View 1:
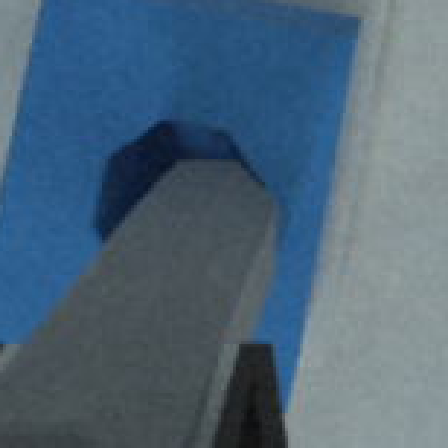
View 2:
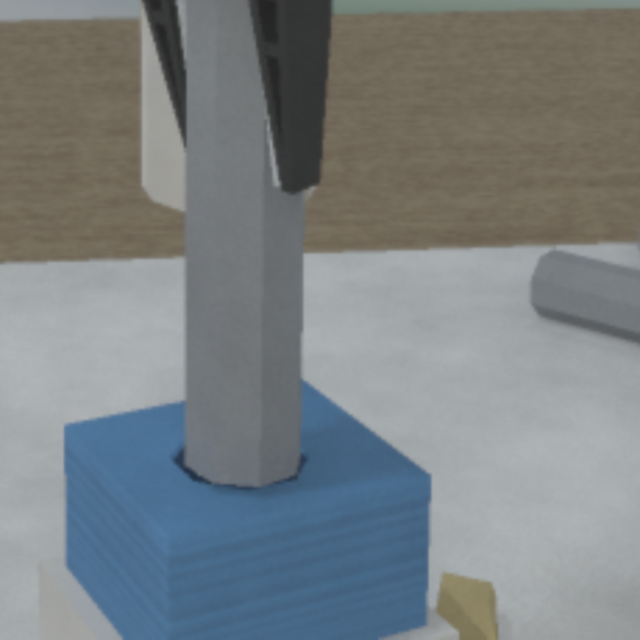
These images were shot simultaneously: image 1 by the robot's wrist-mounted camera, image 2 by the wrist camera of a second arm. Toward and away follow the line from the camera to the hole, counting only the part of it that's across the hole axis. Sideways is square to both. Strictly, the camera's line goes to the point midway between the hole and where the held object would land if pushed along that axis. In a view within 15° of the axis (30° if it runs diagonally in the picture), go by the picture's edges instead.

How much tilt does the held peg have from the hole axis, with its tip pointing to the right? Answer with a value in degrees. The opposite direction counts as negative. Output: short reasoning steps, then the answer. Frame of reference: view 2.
Tip at (243, 461)
50 mm back along its center line: (245, 210)
If it were straight, that would be at (245, 210)
The difference has a component of 0.4 px to the left
At about 5.38 px/mm, that's 0.4 / 5.38 = 0.1 mm
Its back end leans asin(0.1 / 50) = 0° that way
Answer: 0
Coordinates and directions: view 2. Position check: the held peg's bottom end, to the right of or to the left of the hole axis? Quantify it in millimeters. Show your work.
Tip at (243, 461), hole at (240, 456)
Gap along the axis ≈ 1.8 mm
Pushed straight in, it lands at (243, 470)
Its miss has a component of 3.1 px to the right
Scale that way ≈ 5.19 px/mm
Offset = 3.1 / 5.19 = 0.6 mm
Answer: 0.6 mm right
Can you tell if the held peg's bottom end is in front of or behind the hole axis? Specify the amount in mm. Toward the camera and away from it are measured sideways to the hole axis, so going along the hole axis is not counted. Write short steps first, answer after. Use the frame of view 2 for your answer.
View 2: tip at (243, 461), hole at (240, 456)
View 1: tip at (207, 233), hole at (177, 207)
Let g be the gap along the axis, d the offset away from view 2's camera, and s the offset to the right in view 2
s ≈ 0.6 mm
In view 2 it looks -1.0 mm out along the axis: 0.9 g + 0.44 d = -1.0
In view 1 it looks 5.9 mm across the axis (right is positive): -1.0 d + 0.07 s = 5.9
Solving: g = 1.8 mm, d = -5.9 mm
Answer: 5.9 mm in front
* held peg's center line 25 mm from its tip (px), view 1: (177, 285)
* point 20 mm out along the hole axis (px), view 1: (151, 245)
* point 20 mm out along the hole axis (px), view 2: (241, 359)
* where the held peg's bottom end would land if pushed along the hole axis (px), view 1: (208, 229)
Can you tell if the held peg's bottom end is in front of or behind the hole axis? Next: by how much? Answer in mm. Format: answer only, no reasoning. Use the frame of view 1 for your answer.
0.1 mm behind
